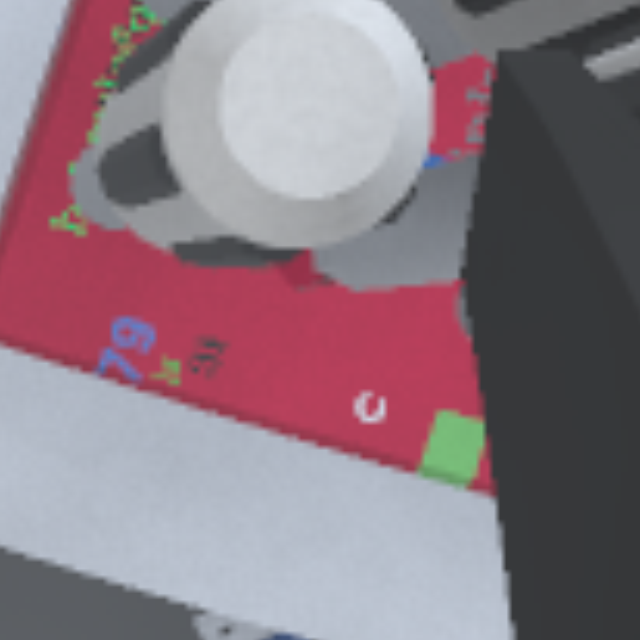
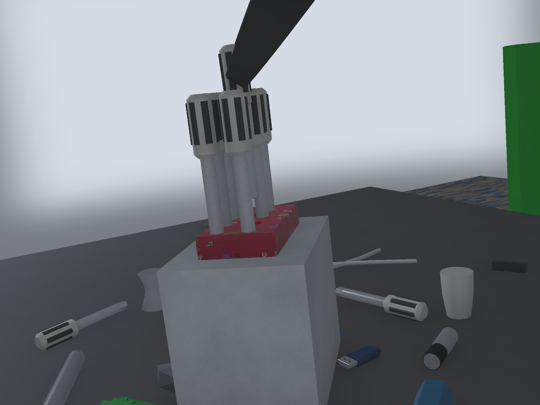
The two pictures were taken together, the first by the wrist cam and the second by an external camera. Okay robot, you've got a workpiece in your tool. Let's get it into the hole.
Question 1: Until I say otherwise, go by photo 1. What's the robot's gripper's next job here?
Turn the workpiece 19° clockwise, as seen from its rear end. Then guide it straight in.
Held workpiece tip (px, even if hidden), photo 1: [352, 241]
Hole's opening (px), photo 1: [311, 245]
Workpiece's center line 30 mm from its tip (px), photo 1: [440, 224]
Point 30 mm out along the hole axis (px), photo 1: [380, 238]
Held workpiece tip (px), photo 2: [253, 197]
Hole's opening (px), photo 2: [256, 223]
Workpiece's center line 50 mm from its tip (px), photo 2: [243, 128]
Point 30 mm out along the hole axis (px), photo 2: [251, 182]
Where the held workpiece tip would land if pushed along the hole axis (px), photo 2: [256, 223]
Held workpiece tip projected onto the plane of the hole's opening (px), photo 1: [311, 245]
